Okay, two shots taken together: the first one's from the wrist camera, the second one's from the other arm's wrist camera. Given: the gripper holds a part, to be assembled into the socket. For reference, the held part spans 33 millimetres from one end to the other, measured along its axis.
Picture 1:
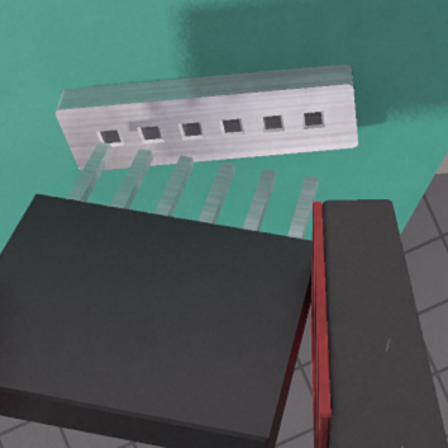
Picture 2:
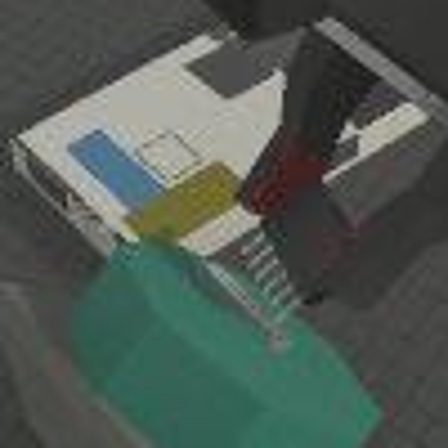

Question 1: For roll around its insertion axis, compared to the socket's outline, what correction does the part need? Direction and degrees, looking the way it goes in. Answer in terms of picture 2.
Counterclockwise 6.6°
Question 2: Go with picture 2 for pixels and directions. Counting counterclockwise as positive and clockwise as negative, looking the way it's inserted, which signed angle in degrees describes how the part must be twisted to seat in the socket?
6.6°
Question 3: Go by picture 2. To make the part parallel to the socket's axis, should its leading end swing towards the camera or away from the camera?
Towards
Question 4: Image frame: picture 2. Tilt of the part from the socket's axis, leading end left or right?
Left
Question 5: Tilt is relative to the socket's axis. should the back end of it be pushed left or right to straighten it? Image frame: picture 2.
left
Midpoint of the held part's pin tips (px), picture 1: [207, 163]
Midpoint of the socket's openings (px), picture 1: [211, 129]
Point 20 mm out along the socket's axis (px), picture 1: [199, 257]
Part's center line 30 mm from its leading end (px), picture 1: [112, 395]
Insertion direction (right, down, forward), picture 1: [-0.06, -0.69, 0.72]
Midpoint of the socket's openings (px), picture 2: [247, 301]
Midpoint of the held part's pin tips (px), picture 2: [259, 286]
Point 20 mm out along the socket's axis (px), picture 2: [287, 248]
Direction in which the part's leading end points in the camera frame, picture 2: [-0.69, 0.56, 0.46]
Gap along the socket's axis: 6 mm
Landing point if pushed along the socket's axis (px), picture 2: [248, 301]
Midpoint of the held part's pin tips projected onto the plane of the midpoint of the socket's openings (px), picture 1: [210, 129]
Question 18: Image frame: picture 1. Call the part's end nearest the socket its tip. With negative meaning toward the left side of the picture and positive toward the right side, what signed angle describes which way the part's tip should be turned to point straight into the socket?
-12.9°
